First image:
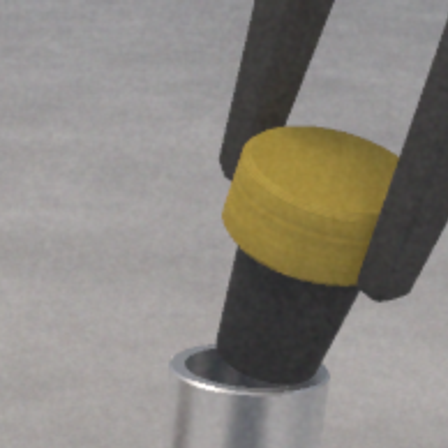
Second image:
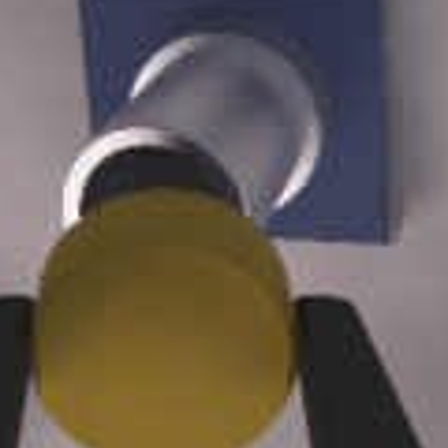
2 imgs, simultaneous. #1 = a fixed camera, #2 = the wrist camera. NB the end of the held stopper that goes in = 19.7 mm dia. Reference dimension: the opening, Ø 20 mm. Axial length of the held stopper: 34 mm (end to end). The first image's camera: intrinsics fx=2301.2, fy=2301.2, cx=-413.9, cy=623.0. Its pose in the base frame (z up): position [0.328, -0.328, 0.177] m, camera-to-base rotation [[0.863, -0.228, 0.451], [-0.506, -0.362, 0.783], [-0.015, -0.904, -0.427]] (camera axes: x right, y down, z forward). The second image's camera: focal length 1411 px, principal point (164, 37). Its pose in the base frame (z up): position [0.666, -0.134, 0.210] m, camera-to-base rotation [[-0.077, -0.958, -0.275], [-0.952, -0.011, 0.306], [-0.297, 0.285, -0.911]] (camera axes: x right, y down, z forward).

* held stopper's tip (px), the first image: (266, 354)
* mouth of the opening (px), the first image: (248, 367)
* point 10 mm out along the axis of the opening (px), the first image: (255, 307)
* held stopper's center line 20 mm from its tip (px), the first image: (306, 246)
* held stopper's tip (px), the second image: (164, 219)
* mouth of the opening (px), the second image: (153, 218)
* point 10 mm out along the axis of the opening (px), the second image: (127, 252)
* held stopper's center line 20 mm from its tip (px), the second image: (164, 295)
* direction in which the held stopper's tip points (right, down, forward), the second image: [0.00, -0.30, 0.95]
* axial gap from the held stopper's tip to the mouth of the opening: 2.6 mm
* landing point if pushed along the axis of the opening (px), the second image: (170, 211)
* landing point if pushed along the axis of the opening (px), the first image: (264, 369)
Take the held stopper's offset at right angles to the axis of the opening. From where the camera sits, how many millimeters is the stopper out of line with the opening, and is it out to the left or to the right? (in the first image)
2.5 mm, to the right
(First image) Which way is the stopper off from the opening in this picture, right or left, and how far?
Right, 2.5 mm
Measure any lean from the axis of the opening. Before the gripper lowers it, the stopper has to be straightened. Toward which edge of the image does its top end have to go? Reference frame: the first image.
Left
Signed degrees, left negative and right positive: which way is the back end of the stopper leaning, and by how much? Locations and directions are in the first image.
+12°
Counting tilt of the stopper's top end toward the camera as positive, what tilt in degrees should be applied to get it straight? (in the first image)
-13°
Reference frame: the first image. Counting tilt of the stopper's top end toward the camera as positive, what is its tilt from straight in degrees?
13°
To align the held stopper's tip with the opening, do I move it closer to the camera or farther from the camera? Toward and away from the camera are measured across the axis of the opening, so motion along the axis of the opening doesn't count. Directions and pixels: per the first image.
farther
